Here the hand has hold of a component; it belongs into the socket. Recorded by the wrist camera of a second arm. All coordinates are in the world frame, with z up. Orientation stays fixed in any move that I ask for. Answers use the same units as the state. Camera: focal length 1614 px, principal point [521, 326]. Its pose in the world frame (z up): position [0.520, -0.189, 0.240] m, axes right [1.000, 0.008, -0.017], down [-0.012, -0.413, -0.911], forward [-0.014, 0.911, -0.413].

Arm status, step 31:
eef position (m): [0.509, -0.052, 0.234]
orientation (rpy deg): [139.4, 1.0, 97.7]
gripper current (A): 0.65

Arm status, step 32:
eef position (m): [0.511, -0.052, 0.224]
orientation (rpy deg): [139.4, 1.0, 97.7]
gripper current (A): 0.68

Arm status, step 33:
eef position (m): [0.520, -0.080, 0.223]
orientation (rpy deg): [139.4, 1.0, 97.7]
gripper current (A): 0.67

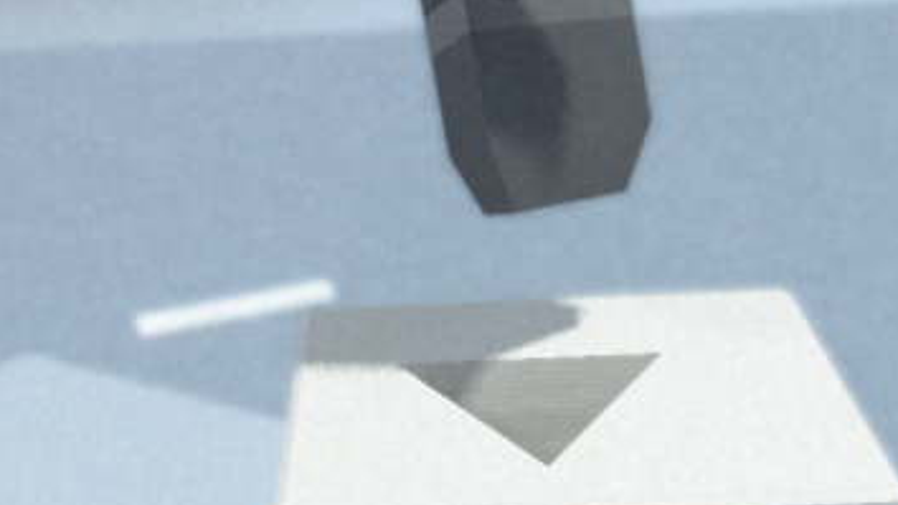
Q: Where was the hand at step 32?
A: [0.511, -0.052, 0.224]
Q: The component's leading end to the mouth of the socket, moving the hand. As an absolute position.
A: [0.519, -0.086, 0.213]
